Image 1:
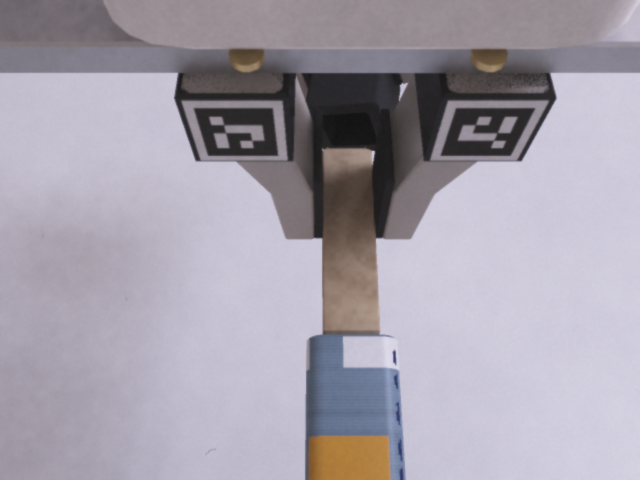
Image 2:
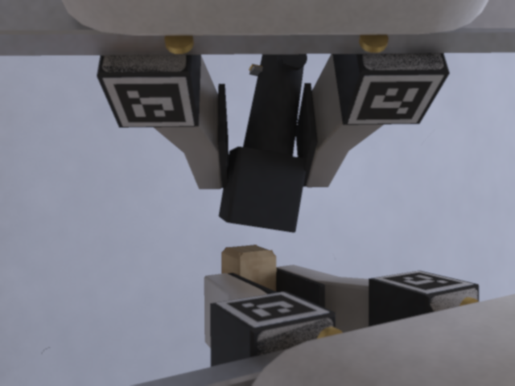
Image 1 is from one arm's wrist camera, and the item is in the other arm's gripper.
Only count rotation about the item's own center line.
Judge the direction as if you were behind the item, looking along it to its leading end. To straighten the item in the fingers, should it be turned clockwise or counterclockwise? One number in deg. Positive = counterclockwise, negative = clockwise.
-9
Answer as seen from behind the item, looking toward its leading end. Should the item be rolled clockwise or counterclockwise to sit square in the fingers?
Clockwise
